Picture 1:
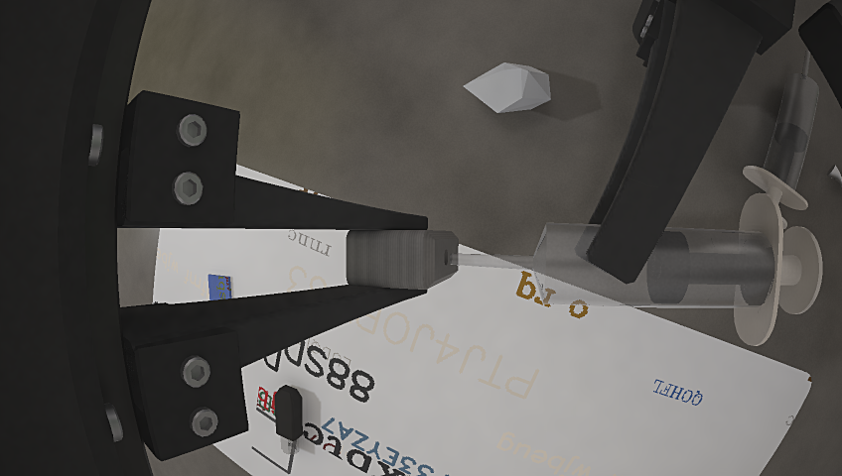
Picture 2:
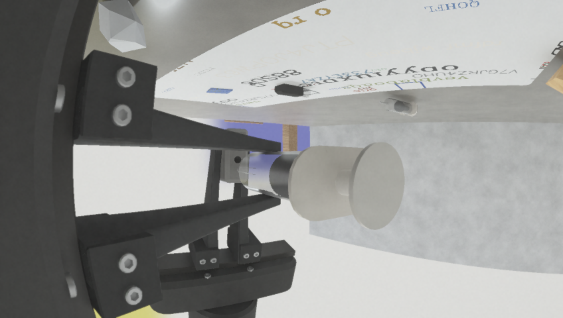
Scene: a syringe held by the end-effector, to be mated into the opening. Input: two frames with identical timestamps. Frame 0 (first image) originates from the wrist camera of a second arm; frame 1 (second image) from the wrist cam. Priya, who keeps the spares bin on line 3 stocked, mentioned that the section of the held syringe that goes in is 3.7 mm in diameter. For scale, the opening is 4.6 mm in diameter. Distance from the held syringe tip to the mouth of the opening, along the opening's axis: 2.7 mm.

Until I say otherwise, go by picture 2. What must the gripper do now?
Shift the syringe 5.8 mm up in the image. Then slide it straight in.
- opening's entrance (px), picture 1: [446, 257]
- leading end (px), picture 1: [450, 258]
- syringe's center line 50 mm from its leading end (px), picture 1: [641, 266]
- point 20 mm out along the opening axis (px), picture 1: [517, 258]
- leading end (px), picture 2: [239, 169]
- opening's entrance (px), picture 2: [237, 159]
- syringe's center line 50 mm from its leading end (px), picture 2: [282, 174]
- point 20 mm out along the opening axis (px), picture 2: [250, 160]
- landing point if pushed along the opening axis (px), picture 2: [237, 169]
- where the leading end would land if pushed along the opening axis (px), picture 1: [441, 258]
